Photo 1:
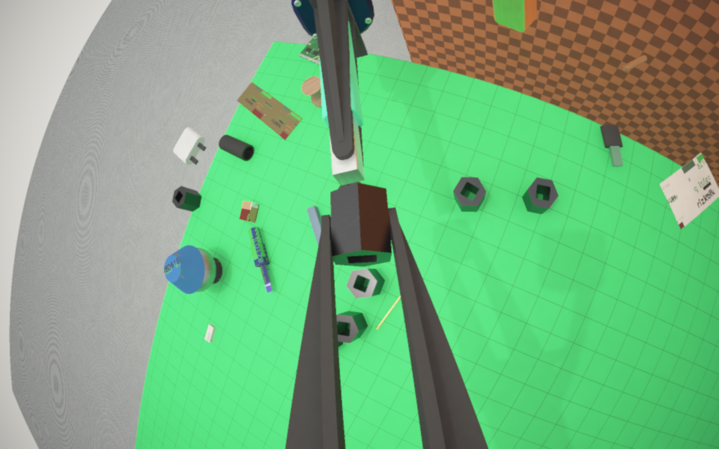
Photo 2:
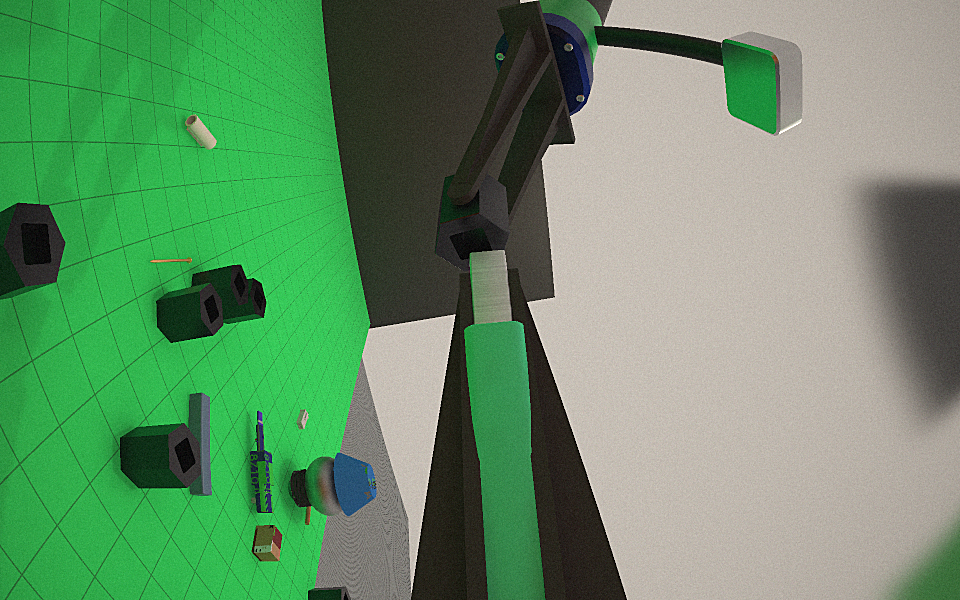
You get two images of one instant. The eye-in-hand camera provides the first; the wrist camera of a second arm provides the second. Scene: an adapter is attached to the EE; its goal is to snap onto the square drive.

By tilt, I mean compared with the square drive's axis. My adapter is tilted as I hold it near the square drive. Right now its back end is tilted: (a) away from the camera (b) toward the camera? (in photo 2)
a
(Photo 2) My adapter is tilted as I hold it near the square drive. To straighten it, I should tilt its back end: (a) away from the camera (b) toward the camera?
b
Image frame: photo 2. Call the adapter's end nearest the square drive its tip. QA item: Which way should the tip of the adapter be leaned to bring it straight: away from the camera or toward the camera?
The tip should be leaned 2° away from the camera.
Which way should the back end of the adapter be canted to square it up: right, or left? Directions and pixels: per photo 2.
It should be canted left.
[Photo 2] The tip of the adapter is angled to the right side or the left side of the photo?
It is angled to the left side.
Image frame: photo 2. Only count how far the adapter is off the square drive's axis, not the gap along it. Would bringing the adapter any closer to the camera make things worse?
Yes
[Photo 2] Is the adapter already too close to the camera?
Yes
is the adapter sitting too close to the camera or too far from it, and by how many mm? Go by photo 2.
too close to the camera, 2.4 mm
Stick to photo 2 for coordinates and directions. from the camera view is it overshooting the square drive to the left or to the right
to the left
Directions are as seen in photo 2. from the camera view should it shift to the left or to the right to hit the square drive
to the right
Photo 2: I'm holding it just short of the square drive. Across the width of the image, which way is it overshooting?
To the left.
